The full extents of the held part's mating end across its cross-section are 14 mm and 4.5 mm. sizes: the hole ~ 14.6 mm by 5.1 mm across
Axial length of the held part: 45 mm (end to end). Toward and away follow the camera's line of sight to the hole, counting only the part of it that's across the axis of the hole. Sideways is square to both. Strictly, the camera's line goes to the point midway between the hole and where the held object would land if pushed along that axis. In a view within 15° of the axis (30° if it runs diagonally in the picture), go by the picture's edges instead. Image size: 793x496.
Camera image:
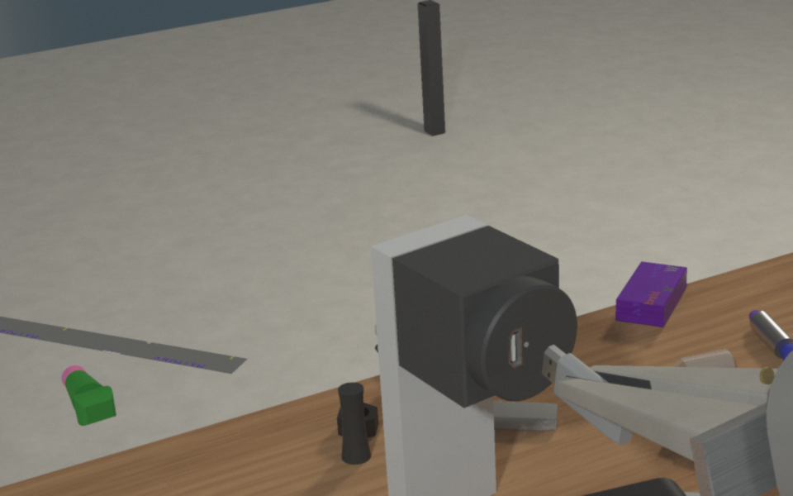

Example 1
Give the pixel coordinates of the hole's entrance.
[515, 348]

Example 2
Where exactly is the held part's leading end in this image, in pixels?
[547, 361]

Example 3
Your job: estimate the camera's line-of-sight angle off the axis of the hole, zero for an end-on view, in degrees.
46 degrees

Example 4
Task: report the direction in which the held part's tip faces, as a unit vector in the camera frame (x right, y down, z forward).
[-0.56, -0.46, 0.69]

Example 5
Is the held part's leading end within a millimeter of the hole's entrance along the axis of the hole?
no

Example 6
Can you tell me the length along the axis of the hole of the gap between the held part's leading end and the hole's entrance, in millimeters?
12.6 mm

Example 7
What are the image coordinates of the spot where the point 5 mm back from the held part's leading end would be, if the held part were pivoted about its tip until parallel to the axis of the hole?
[555, 365]

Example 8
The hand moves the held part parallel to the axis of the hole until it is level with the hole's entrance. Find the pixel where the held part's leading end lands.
[526, 349]

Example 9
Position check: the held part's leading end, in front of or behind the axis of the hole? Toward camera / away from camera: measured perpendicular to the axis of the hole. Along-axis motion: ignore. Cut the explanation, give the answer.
behind

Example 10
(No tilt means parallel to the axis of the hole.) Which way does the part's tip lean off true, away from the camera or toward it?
Toward

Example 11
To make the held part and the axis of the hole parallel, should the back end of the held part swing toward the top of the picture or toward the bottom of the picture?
up

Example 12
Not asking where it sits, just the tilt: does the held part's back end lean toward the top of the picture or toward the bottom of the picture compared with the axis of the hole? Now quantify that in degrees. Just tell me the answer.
down, 8 degrees
